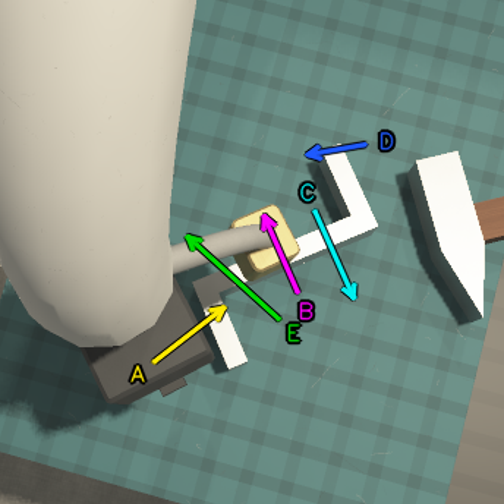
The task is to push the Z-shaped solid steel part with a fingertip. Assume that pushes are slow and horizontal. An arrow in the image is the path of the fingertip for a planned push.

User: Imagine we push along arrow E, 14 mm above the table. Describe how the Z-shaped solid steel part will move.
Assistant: It slides, and turns clockwise by about 30° (seen from above).
